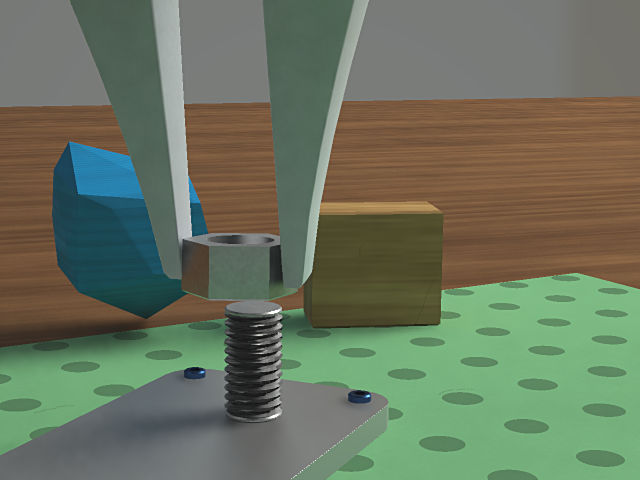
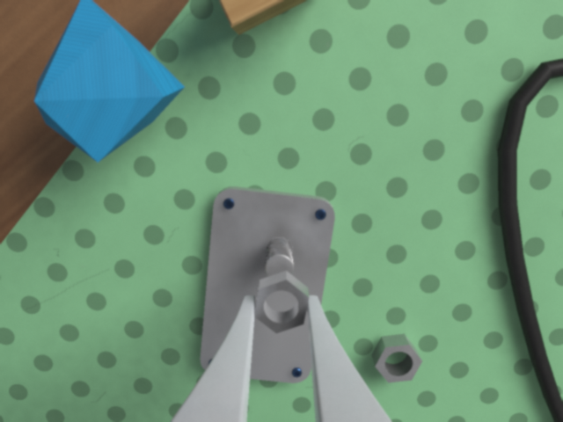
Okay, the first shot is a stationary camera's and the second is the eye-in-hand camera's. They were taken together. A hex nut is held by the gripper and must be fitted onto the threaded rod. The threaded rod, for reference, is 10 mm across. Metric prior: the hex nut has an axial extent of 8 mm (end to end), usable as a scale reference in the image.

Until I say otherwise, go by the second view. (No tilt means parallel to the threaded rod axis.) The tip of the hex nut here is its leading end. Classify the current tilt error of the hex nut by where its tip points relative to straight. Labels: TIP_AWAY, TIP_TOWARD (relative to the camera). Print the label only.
TIP_AWAY

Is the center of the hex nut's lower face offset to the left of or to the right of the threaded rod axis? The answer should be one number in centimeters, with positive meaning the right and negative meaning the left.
+0.1

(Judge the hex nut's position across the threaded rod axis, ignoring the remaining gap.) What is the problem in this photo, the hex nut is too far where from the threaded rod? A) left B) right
B

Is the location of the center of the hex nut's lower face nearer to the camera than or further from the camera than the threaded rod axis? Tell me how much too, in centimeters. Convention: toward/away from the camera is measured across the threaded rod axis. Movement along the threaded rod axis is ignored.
Further, 0.8 cm

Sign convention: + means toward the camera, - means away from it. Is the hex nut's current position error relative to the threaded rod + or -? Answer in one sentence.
The error is -.
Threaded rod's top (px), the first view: [253, 306]
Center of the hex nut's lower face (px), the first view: [239, 292]
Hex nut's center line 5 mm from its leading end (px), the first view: [240, 261]
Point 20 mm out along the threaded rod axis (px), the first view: [253, 188]
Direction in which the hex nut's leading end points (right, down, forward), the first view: [-0.02, 0.99, 0.13]
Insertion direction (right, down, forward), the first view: [-0.01, 0.98, 0.18]
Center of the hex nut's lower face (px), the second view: [281, 296]
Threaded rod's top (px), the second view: [279, 268]
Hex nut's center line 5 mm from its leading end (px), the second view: [281, 302]
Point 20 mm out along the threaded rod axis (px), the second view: [279, 294]
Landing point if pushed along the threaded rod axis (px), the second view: [281, 290]
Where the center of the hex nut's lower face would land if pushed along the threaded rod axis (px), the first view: [239, 318]

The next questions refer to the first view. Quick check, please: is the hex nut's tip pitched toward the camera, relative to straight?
Yes

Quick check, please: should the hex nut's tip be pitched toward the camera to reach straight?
No
